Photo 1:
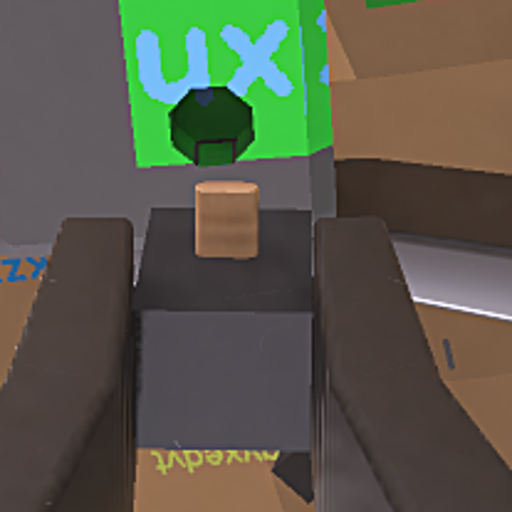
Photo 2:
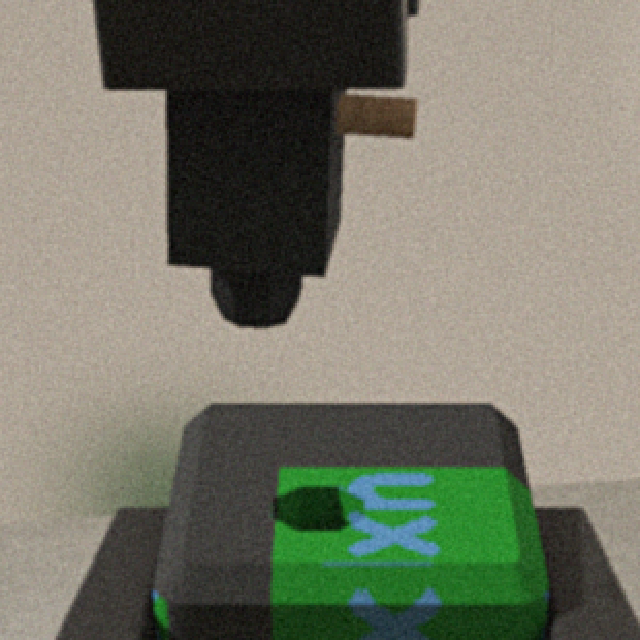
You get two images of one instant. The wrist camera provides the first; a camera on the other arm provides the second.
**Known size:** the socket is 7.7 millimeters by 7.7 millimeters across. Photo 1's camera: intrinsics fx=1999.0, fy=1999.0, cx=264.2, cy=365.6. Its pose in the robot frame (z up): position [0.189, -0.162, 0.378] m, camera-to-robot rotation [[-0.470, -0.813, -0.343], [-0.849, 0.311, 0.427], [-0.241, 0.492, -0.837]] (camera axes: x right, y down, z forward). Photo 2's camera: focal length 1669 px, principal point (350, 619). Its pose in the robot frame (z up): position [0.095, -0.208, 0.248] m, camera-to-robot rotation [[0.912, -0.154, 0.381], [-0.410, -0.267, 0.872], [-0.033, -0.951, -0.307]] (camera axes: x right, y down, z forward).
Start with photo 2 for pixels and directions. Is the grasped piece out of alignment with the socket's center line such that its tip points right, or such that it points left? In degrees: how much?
left, 3°
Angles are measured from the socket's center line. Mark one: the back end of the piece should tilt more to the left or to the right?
left
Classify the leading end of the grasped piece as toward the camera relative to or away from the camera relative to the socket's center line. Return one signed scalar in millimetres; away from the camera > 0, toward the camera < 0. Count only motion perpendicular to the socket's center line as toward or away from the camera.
-2
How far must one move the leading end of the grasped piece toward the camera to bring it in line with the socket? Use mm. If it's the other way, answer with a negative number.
-2
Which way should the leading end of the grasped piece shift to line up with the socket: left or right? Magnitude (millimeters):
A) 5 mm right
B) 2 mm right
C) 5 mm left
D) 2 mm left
A
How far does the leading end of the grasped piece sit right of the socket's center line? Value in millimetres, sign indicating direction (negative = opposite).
-5
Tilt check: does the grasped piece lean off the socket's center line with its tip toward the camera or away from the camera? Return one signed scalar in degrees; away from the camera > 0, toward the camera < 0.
-1
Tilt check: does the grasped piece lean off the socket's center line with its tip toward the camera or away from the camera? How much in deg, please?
toward, 1°
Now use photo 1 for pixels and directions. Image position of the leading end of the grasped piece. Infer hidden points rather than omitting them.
(233, 246)
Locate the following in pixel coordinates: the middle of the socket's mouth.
(211, 126)
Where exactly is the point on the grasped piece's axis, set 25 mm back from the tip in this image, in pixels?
(222, 370)
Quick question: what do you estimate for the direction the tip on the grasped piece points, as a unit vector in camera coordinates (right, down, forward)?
[0.02, -0.42, 0.91]
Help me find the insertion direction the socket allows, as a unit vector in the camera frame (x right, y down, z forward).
[-0.01, -0.46, 0.89]
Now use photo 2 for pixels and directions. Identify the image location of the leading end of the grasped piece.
(256, 317)
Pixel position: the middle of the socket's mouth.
(318, 508)
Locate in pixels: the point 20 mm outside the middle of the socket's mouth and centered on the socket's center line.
(315, 275)
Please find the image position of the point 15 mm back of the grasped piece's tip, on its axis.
(260, 116)
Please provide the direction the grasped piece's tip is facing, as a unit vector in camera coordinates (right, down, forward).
[-0.05, 0.86, 0.52]
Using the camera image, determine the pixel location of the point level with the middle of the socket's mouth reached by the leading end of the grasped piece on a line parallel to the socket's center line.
(262, 519)
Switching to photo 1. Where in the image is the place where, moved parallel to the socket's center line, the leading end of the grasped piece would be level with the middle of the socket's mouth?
(235, 170)
